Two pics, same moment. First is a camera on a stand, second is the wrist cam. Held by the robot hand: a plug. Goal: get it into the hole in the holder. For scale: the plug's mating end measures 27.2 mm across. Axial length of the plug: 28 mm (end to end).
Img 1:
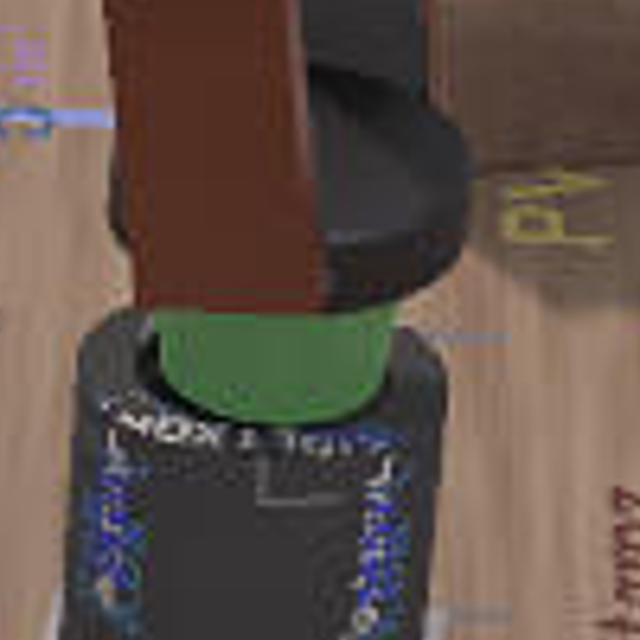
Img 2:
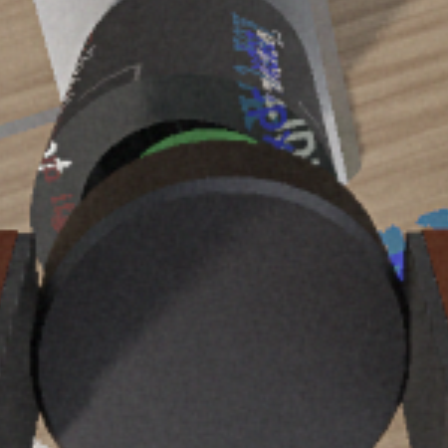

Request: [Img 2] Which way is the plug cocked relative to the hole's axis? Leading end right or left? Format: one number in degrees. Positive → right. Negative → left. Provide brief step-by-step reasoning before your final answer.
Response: Leading end at [207, 218]
20 mm back along its center line: [218, 315]
If it were straight, that would be at [205, 320]
The difference has a component of 12.8 px right
At about 9.46 px/mm, that's 12.8 / 9.46 = 1.4 mm
Its rear end leans asin(1.4 / 20) = 4° that way, so its leading end points left
Answer: -4
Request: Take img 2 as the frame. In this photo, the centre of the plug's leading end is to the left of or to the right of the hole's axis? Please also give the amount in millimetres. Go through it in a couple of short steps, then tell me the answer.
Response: Leading end at [207, 218], hole at [186, 220]
Gap along the axis ≈ 2.3 mm
Pushed straight in, it lands at [207, 208]
Its miss has a component of 20.0 px right
Scale that way ≈ 7.79 px/mm
Offset = 20.0 / 7.79 = 2.6 mm
Answer: Right, 2.6 mm
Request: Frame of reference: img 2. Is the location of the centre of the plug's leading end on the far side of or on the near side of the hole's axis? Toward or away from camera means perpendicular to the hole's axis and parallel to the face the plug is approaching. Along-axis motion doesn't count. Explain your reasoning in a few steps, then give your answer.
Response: Img 2: leading end at [207, 218], hole at [186, 220]
Img 1: leading end at [271, 364], hole at [262, 370]
Let g be the gap along the axis, d the offset away from img 2's camera, and s the offset to the right in img 2
s ≈ 2.6 mm
In img 2 it looks -0.4 mm out along the axis: 0.51 g + 0.86 d - 0.02 s = -0.4
In img 1 it looks 0.6 mm out along the axis: 0.88 g + 0.14 d - 0.44 s = 0.6
Solving: g = 2.3 mm, d = -1.7 mm
Answer: Near side
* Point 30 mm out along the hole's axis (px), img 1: [283, 122]
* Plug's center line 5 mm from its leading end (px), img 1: [275, 325]
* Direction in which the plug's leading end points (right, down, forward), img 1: [0.02, 0.83, 0.56]
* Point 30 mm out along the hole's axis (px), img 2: [178, 385]
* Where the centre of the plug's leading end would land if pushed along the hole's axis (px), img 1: [269, 383]
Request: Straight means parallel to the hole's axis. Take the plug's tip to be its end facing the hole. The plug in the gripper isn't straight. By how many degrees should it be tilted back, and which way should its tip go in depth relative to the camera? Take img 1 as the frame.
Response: 4°, tip toward the camera
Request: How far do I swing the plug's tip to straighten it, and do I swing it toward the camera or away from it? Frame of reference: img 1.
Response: 4°, toward the camera
